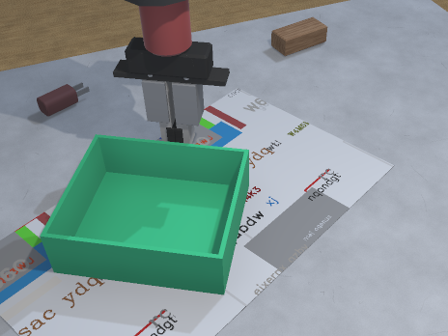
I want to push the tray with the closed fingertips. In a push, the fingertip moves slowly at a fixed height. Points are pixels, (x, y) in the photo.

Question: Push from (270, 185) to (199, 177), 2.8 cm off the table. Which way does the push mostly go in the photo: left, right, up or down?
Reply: left

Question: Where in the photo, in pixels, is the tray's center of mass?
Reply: (156, 214)

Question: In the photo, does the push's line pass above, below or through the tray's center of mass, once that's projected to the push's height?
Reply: Above it

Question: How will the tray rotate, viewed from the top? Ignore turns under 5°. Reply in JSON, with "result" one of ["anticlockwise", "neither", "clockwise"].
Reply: {"result": "anticlockwise"}
